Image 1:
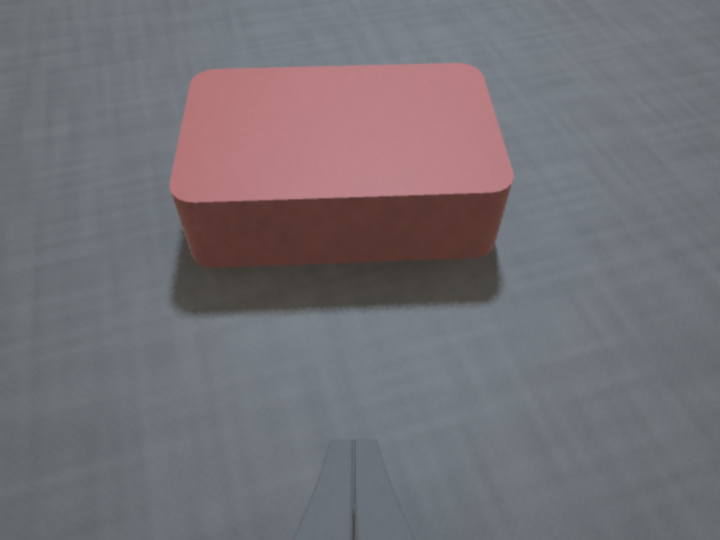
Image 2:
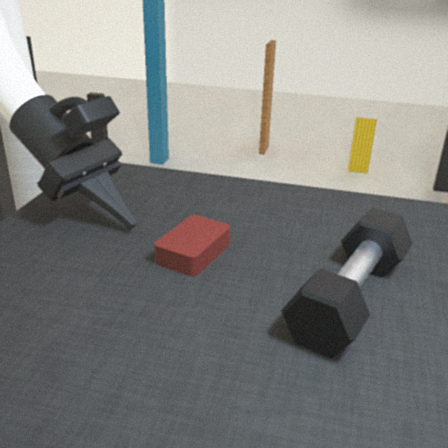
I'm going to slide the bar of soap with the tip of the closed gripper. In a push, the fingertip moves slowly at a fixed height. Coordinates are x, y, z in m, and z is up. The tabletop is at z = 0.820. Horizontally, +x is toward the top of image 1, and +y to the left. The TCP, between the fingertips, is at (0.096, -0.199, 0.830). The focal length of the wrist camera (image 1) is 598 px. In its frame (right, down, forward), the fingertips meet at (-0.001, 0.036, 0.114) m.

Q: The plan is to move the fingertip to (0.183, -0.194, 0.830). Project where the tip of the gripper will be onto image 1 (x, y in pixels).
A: (339, 154)

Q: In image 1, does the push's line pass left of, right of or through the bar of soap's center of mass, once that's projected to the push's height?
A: Through it

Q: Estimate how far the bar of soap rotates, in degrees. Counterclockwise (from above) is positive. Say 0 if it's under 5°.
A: 0
